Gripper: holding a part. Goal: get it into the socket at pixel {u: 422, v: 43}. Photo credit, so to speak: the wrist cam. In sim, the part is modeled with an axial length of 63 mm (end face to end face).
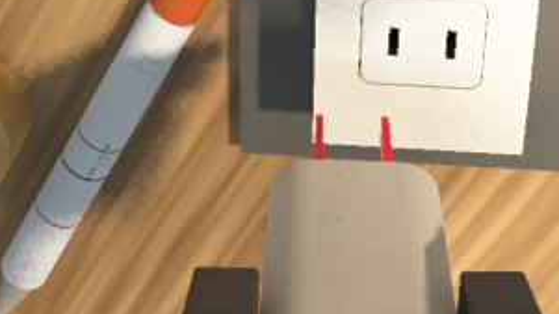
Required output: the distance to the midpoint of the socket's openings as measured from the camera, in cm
23.3 cm
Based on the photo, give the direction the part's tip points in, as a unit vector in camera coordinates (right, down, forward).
[0.03, -0.41, 0.91]
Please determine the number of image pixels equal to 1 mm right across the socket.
4.5
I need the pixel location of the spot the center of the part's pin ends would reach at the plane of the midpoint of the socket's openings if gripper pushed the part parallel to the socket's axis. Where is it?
[354, 49]
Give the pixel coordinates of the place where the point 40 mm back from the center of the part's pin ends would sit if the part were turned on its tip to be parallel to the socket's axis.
[345, 268]
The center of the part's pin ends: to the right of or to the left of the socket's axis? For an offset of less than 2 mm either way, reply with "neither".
Left
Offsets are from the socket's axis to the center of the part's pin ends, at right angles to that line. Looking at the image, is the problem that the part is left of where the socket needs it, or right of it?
It's left of it.
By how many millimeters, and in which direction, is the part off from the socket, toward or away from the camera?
1.5 mm away from the camera
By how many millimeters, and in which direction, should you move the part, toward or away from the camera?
1.5 mm toward the camera
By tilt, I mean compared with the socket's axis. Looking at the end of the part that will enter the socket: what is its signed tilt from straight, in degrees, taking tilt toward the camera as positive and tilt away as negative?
4°
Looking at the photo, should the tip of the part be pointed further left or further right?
It should be pointed further right.
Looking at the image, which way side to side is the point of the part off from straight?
Left
